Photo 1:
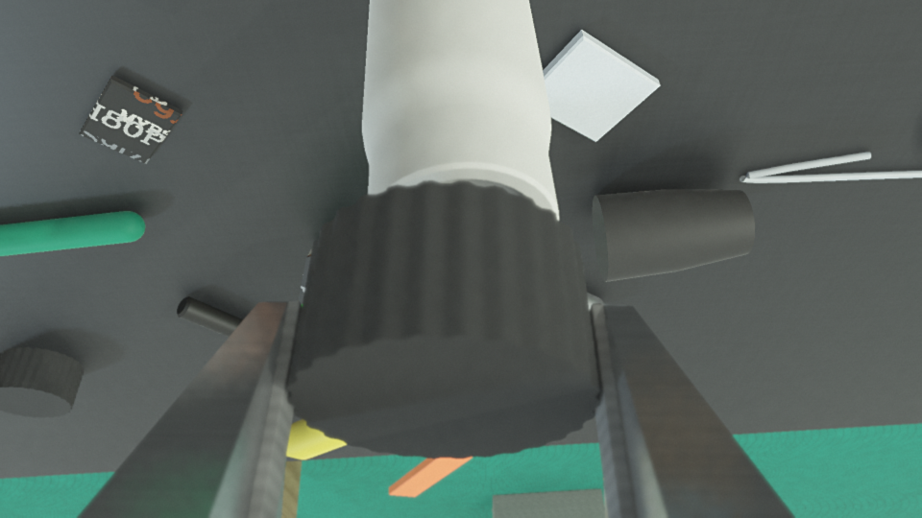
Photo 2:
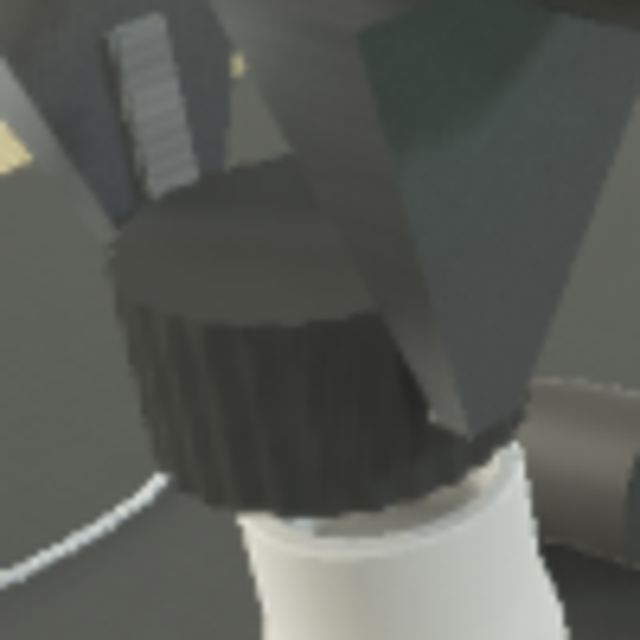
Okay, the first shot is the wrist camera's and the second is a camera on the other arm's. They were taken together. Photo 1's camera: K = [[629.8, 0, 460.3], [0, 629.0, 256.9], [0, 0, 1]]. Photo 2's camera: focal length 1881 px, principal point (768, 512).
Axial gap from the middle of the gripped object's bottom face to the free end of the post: 10 mm
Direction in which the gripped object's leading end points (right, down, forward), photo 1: [0.00, -0.81, 0.58]
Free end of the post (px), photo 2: (380, 474)
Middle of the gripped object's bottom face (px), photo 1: (447, 271)
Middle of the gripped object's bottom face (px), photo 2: (342, 414)
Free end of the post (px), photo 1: (463, 232)
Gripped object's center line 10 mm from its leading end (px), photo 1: (445, 339)
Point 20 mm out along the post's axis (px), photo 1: (471, 356)
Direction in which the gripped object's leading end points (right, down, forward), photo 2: [0.03, 0.82, 0.57]
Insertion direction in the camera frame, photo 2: [0.07, 0.84, 0.54]
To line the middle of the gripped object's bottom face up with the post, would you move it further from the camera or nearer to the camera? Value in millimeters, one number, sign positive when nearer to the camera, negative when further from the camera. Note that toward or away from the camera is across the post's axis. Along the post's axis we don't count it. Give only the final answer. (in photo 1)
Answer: -5
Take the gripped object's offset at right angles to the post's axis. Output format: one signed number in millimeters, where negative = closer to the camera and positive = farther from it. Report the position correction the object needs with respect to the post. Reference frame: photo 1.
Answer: 5
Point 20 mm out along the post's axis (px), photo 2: (342, 290)
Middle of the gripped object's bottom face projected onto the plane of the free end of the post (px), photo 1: (444, 212)
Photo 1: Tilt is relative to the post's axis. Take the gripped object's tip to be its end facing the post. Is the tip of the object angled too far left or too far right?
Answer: Too far right
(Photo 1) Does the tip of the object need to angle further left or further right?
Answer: Further left
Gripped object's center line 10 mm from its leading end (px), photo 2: (325, 319)
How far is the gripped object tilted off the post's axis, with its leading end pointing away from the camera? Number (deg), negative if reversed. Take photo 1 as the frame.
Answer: 0
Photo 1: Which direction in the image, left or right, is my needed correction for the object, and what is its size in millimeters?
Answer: Right, 2 mm
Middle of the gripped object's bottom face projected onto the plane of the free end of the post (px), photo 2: (362, 504)
